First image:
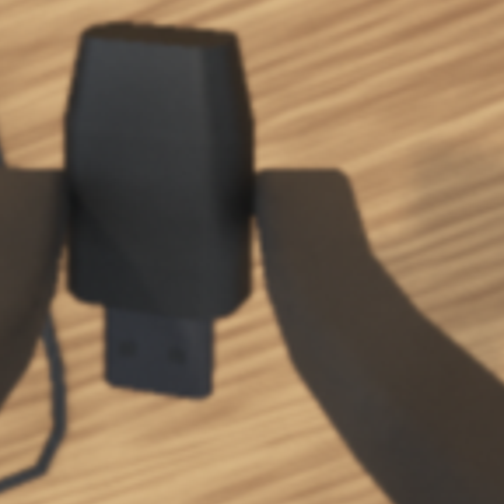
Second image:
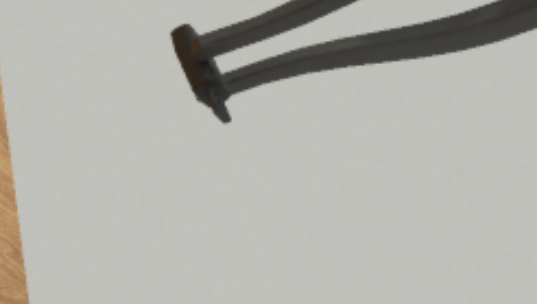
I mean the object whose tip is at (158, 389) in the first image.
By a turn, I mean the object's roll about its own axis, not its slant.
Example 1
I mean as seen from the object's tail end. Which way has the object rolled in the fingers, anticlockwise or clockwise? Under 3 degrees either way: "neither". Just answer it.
Clockwise
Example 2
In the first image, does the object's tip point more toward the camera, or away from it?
Away
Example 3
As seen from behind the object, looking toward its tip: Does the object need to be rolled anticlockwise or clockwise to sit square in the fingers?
Anticlockwise
